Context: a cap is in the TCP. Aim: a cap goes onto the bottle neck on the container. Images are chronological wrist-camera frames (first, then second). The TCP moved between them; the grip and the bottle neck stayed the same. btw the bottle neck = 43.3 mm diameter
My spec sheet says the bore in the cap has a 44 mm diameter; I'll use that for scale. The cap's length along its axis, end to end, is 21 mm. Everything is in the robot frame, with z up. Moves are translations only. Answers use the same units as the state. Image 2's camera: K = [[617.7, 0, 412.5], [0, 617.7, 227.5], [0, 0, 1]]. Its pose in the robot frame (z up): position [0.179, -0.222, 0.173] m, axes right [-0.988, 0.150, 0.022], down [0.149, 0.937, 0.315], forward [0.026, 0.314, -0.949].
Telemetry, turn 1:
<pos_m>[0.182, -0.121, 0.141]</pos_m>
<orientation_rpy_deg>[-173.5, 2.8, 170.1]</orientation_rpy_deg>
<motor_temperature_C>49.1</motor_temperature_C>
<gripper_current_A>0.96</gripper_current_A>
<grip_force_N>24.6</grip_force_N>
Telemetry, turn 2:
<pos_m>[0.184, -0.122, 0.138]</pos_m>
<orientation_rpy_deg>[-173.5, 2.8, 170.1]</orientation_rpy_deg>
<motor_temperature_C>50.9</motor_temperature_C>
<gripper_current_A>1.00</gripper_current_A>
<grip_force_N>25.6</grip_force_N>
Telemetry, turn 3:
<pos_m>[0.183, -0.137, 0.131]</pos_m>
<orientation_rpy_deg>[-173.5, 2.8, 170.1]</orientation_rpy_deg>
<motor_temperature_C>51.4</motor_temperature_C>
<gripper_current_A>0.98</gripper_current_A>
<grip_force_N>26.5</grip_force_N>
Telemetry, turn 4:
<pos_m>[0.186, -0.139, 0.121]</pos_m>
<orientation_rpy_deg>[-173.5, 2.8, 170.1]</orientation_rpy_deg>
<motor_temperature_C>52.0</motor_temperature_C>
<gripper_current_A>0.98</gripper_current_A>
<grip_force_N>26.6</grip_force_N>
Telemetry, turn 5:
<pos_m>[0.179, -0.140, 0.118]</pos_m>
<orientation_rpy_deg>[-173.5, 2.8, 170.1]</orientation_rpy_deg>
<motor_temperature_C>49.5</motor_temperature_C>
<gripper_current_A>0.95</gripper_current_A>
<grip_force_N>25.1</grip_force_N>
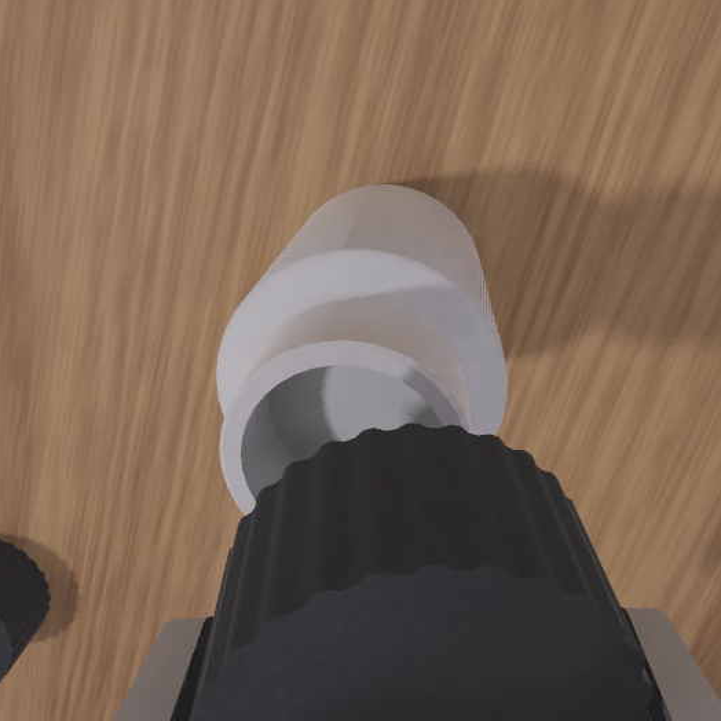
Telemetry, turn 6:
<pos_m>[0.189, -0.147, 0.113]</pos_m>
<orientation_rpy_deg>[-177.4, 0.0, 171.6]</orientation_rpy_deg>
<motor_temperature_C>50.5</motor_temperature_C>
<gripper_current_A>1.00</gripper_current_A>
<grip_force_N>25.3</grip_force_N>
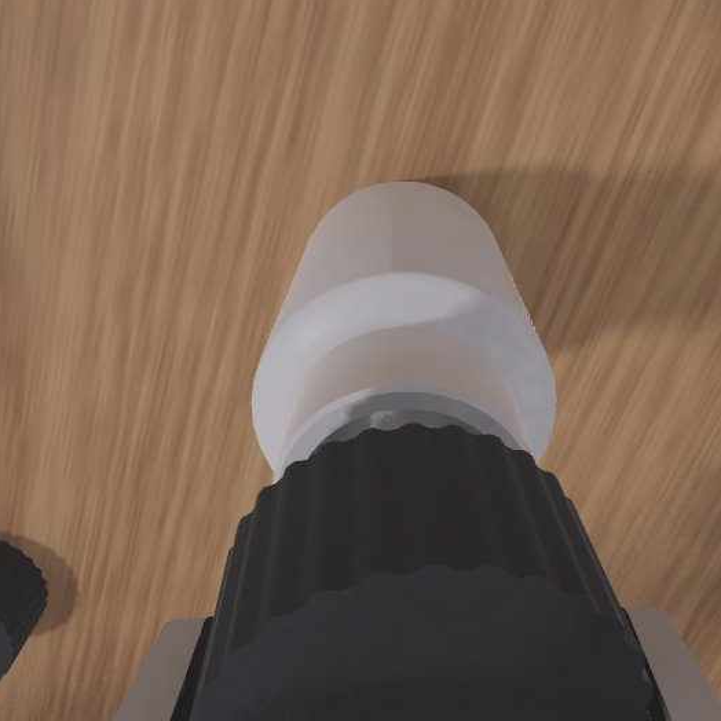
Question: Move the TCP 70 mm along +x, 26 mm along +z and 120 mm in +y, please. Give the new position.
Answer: [0.259, -0.027, 0.139]
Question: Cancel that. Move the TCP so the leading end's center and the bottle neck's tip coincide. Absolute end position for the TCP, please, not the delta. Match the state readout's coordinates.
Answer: [0.189, -0.145, 0.098]
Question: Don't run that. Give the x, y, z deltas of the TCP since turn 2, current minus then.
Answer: [0.005, -0.025, -0.025]
